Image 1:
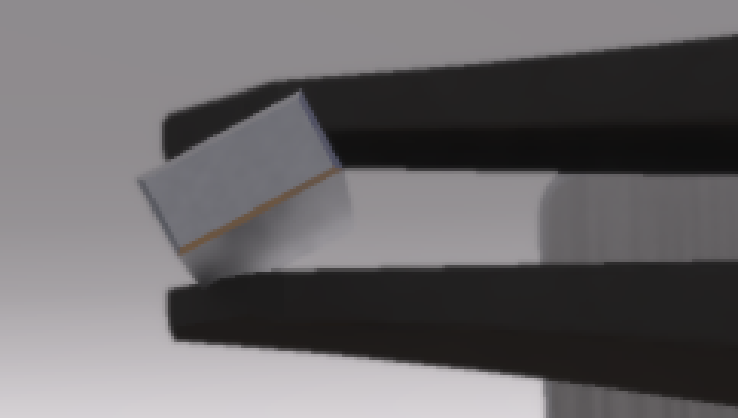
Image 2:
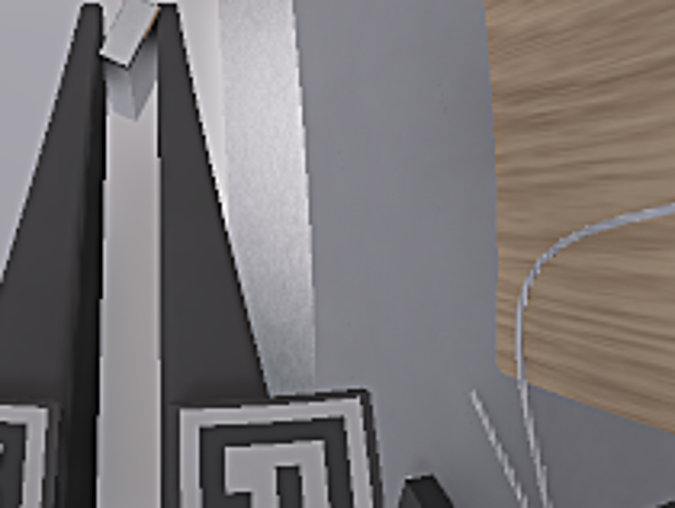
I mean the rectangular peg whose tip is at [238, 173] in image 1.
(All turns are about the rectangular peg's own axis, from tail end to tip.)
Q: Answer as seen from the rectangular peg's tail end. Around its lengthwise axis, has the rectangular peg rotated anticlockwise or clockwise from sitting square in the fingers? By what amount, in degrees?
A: clockwise, 26°
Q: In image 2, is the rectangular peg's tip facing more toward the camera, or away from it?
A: away
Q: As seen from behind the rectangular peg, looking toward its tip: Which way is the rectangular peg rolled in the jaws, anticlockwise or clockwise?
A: clockwise
